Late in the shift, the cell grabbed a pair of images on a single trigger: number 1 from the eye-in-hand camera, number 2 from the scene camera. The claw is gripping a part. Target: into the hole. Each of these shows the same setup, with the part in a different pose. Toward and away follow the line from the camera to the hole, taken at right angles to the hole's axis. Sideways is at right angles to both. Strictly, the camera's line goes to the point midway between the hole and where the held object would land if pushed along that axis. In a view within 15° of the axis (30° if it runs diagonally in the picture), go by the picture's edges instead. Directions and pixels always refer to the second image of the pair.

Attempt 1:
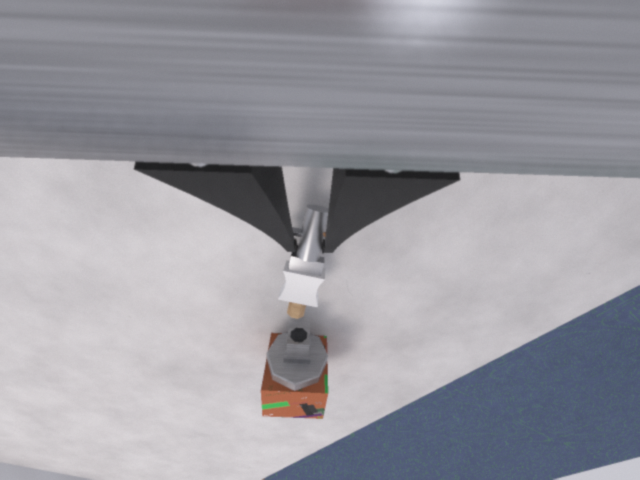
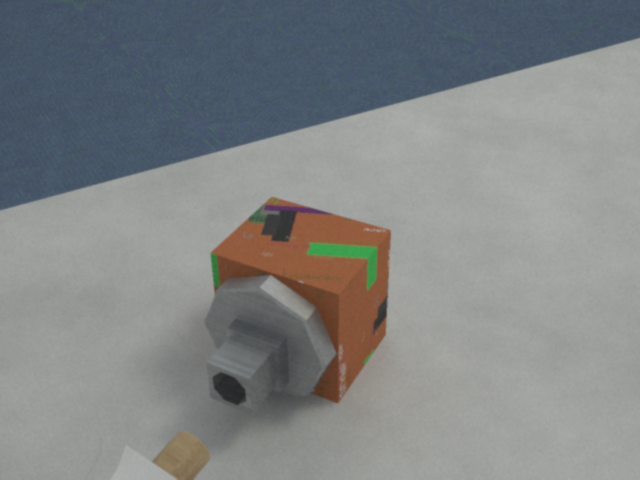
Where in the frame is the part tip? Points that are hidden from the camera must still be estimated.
[195, 444]

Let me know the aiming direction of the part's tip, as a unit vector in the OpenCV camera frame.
[0.57, -0.61, 0.55]

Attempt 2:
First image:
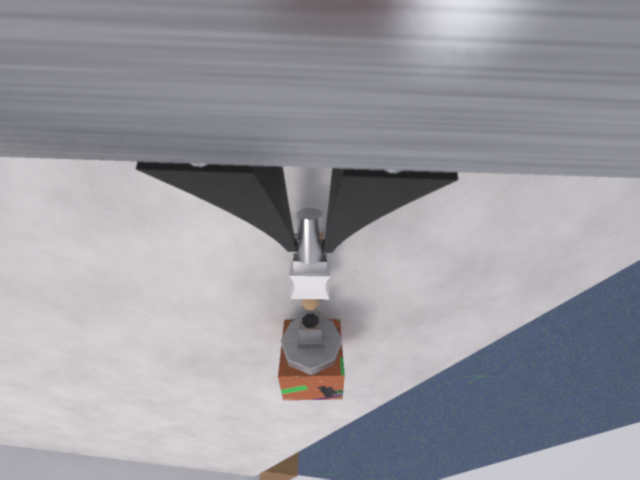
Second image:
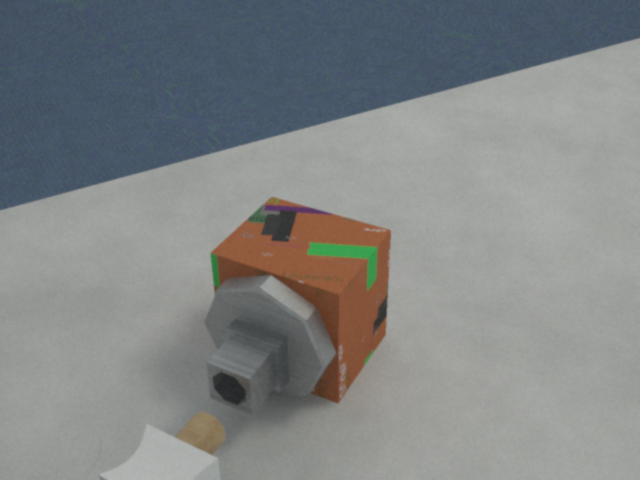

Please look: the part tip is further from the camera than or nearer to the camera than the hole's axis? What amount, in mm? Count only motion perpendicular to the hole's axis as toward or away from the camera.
further, 6.0 mm

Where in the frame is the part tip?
[210, 426]

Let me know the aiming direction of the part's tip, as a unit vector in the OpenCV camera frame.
[0.49, -0.52, 0.70]

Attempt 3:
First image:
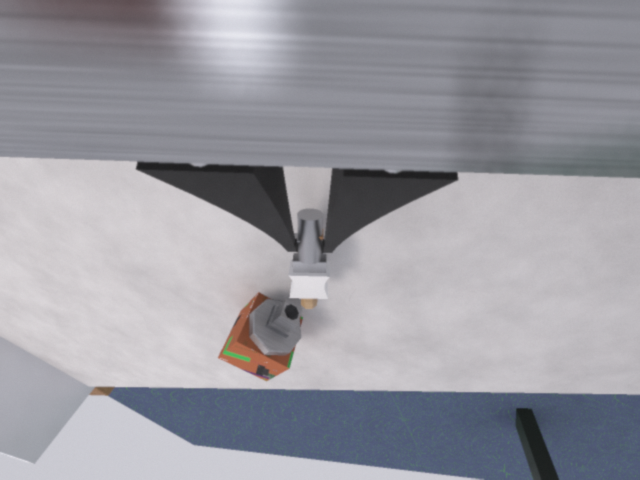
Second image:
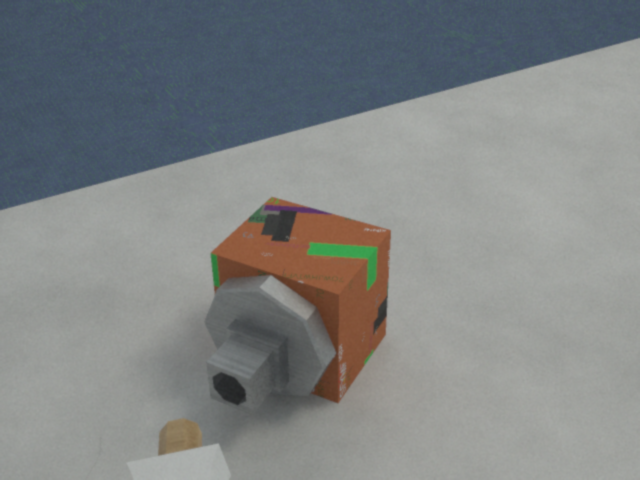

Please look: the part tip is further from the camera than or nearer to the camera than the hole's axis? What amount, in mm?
nearer, 1.3 mm

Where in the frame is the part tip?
[180, 431]

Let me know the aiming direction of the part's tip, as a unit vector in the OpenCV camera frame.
[-0.11, -0.59, 0.80]

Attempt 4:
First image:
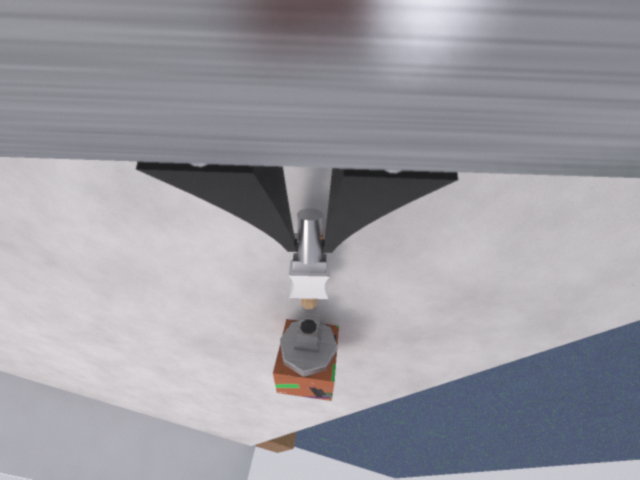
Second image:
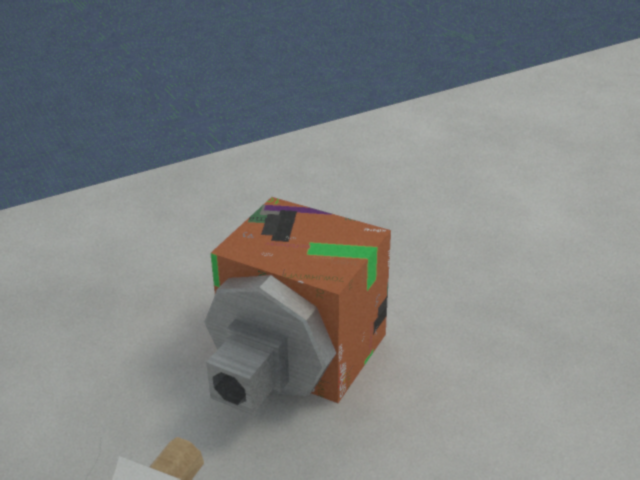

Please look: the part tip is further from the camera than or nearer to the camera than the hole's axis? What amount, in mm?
further, 4.3 mm

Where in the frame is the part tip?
[187, 451]

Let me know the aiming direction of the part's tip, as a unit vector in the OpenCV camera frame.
[0.47, -0.55, 0.69]

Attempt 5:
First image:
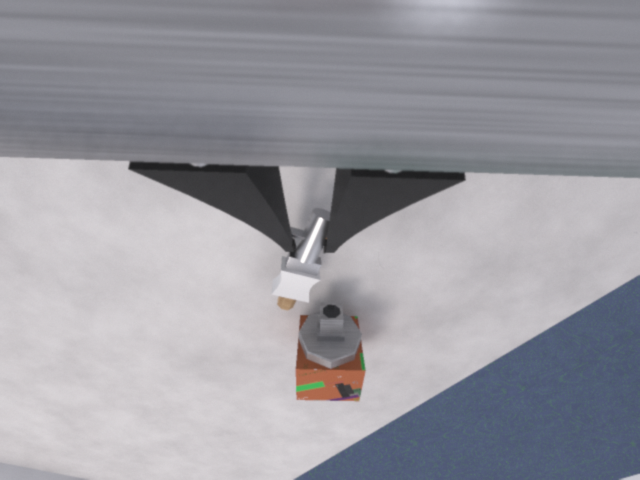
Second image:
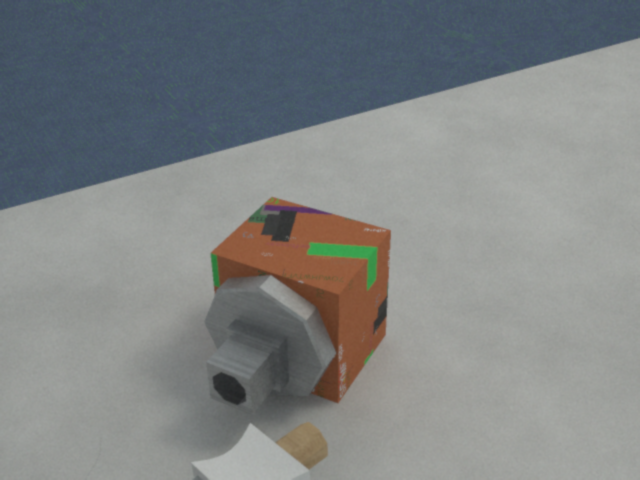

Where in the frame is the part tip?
[315, 439]

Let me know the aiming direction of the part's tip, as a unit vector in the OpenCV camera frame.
[0.73, -0.39, 0.56]

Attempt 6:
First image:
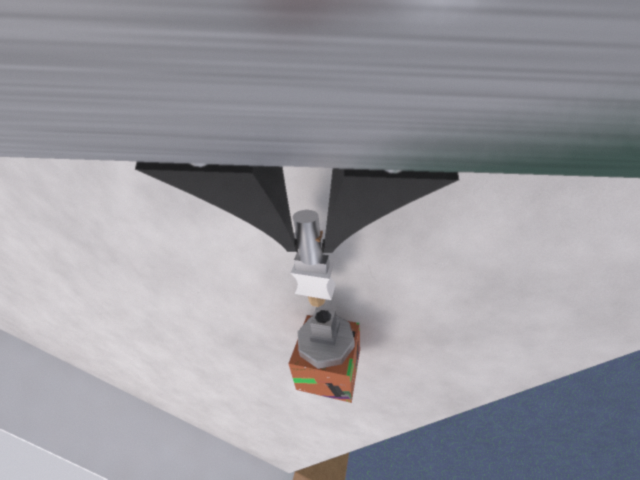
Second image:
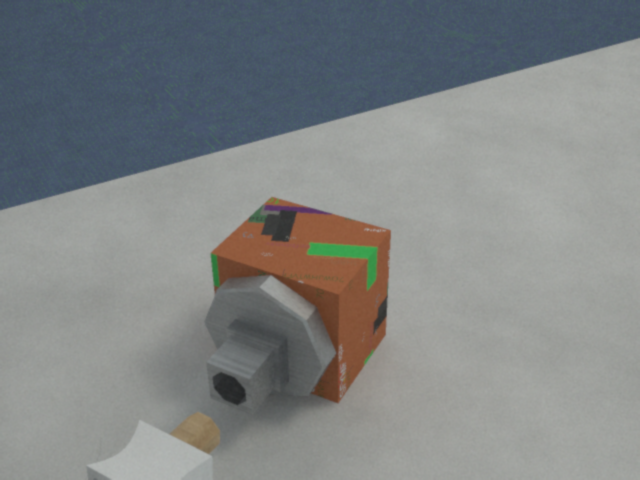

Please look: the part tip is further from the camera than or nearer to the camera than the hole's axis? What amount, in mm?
nearer, 1.6 mm

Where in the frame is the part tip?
[205, 428]

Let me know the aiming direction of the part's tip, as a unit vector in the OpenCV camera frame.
[0.51, -0.41, 0.76]
